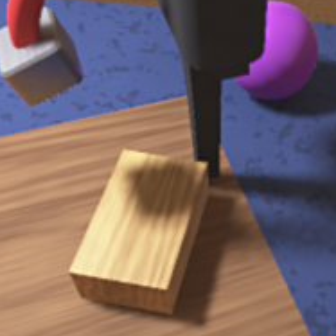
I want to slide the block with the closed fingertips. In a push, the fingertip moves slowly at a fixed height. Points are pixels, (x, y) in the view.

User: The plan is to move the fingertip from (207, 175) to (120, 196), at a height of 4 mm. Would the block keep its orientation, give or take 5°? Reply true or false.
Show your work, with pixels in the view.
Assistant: In the view, it goes mostly left.
The center of mass is at (146, 227). Projected to the push's height, it's at (148, 237).
The push's line passes above the center of mass.
Pushing left, above the center of mass, turns it counterclockwise.
Answer: false
